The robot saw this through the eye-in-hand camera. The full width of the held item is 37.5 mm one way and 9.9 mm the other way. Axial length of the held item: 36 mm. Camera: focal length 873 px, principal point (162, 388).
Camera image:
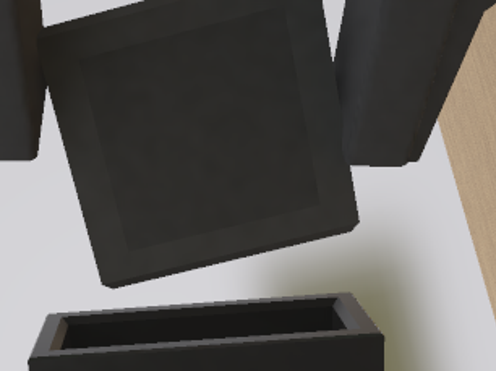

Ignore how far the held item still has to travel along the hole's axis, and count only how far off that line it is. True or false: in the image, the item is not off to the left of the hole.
True
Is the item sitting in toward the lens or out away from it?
out
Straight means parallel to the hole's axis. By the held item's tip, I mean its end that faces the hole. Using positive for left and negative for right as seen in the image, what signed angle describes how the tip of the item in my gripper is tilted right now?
-10°
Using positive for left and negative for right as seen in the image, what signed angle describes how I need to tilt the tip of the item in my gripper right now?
10°
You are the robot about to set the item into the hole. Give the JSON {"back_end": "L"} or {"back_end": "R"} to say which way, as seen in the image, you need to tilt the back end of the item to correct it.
{"back_end": "R"}
